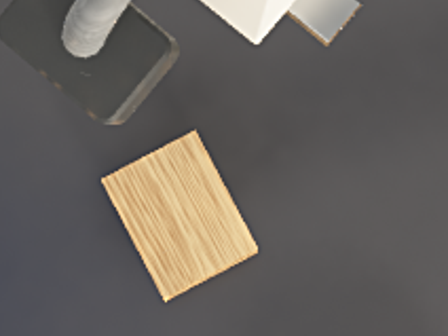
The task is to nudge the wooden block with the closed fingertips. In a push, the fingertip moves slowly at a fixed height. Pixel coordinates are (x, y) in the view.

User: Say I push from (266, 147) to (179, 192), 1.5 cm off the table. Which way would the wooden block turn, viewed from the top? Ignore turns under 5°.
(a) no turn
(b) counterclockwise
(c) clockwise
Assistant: b
